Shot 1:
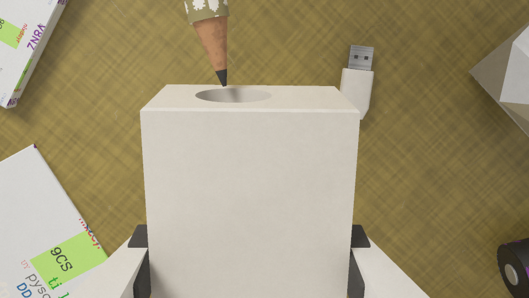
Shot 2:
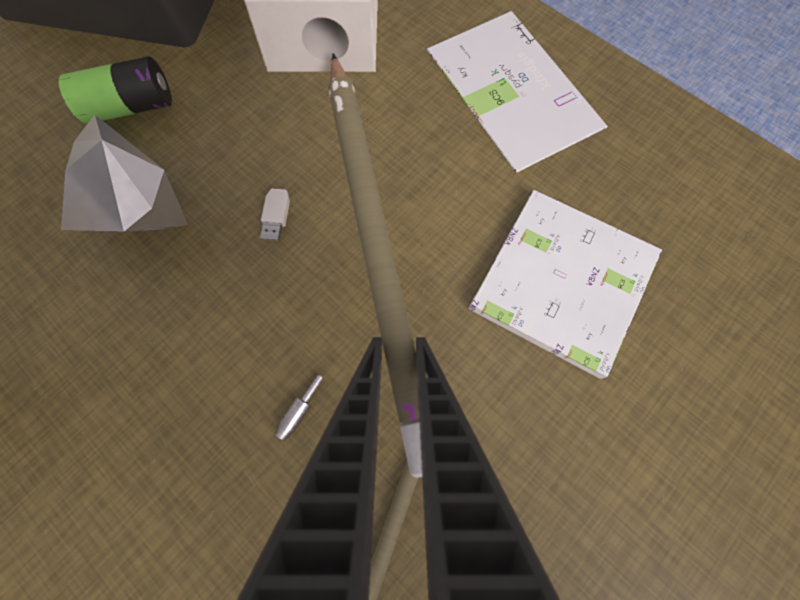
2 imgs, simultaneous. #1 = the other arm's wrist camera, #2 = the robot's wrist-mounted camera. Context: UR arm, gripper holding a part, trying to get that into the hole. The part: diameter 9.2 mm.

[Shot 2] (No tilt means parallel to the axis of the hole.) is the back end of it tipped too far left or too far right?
right
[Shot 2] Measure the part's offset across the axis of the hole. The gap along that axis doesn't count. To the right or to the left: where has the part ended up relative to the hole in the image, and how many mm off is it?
To the right, 3.2 mm
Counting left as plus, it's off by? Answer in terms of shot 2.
-3.2 mm
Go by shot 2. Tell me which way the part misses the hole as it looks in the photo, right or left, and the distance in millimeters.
Right, 3.2 millimeters
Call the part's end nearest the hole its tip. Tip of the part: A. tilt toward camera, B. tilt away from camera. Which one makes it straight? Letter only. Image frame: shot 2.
B
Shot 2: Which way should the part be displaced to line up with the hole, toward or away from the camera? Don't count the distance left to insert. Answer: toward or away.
toward
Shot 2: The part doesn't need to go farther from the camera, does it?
No, it doesn't.
